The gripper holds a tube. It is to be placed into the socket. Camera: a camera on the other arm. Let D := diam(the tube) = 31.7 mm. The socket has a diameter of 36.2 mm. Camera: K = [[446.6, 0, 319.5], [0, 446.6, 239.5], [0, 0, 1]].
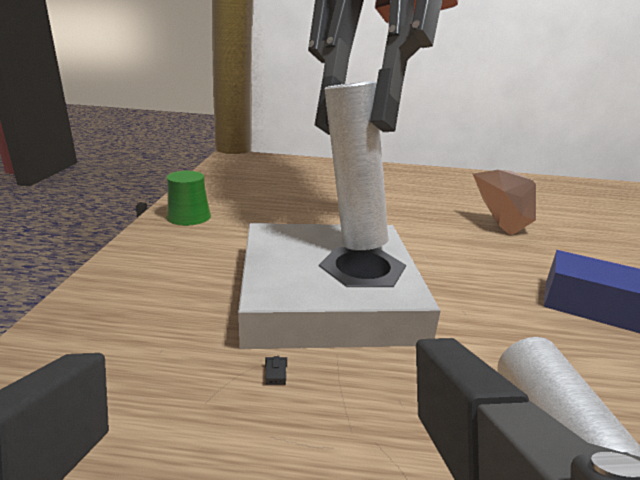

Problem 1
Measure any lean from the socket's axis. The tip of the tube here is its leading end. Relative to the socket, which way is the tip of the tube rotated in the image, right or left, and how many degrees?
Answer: Right, 11 degrees
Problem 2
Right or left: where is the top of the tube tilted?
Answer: left
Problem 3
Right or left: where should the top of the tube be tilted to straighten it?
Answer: right
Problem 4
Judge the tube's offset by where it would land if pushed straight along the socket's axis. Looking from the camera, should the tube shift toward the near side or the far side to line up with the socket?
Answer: Near side
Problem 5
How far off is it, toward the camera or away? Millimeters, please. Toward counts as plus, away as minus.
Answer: -23.7 mm
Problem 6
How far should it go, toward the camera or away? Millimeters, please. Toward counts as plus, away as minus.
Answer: +23.7 mm
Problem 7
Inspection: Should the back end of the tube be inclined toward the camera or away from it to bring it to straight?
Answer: The back end should be inclined 5° toward the camera.
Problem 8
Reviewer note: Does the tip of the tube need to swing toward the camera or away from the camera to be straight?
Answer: The tip needs to swing 5° away from the camera.
